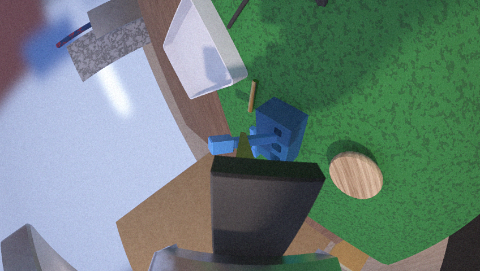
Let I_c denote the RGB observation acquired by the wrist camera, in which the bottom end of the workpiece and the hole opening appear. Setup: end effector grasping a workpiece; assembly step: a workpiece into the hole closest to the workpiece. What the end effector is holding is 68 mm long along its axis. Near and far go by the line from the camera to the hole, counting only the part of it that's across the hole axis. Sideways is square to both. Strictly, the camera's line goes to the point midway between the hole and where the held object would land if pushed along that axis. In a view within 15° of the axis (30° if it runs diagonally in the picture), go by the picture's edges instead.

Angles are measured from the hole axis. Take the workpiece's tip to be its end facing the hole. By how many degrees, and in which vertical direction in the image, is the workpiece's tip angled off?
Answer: 27° down

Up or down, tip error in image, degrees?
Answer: Down 27°

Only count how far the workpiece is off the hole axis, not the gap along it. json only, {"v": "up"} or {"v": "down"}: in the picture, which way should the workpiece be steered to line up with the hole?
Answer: {"v": "up"}

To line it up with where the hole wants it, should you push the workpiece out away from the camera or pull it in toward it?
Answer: Pull in
